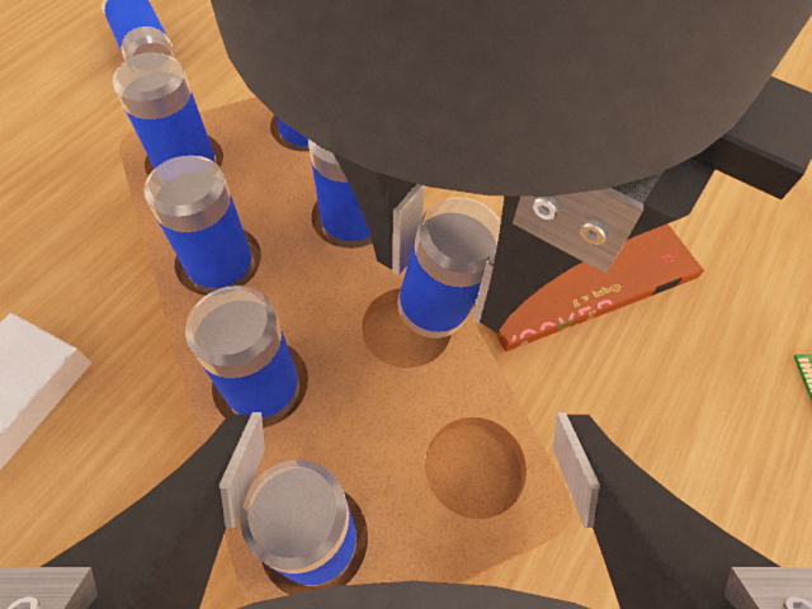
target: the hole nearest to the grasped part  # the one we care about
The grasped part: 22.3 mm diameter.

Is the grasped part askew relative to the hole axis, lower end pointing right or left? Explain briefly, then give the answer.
Lower end at [431, 307]
30 mm back along its center line: [450, 262]
If it were straight, that would be at [438, 254]
The difference has a component of 12.9 px right
At about 3.66 px/mm, that's 12.9 / 3.66 = 3.5 mm
Its top leans asin(3.5 / 30) = 7° that way, so its lower end points left
Answer: Left
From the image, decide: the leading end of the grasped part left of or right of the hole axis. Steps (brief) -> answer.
Lower end at [431, 307], hole at [406, 326]
Gap along the axis ≈ 4.4 mm
Pushed straight in, it lands at [430, 314]
Its miss has a component of 22.8 px right
Scale that way ≈ 3.1 px/mm
Offset = 22.8 / 3.1 = 7.4 mm
Answer: Right
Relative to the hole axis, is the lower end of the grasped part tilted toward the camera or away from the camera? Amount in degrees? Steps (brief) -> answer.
If it were straight, the grasped part would be seen about 29° from end-on
It's seen about 26° from end-on
Its top leans 29 - 26 = 3° toward the camera, so its lower end points away from the camera
Answer: Away, 3°
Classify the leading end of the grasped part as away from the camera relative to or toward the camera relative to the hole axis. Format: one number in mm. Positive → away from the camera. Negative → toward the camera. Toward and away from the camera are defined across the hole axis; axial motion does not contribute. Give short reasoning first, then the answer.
Lower end at [431, 307], hole at [406, 326]
Gap along the axis ≈ 4.4 mm
Pushed straight in, it lands at [430, 314]
Its miss has a component of 14.2 px away from the camera
Scale that way ≈ 2.73 px/mm
Offset = 14.2 / 2.73 = 5.2 mm
Answer: +5.2
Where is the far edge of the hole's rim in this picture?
[410, 288]
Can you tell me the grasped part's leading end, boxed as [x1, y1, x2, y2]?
[403, 282, 459, 334]
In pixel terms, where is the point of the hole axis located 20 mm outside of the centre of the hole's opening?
[408, 294]
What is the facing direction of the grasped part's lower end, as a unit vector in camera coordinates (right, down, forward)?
[-0.13, 0.41, 0.90]
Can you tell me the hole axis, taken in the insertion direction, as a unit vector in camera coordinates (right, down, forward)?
[-0.02, 0.49, 0.87]
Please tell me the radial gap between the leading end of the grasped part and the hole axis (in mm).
9.0 mm
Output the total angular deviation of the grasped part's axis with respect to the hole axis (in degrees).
8°
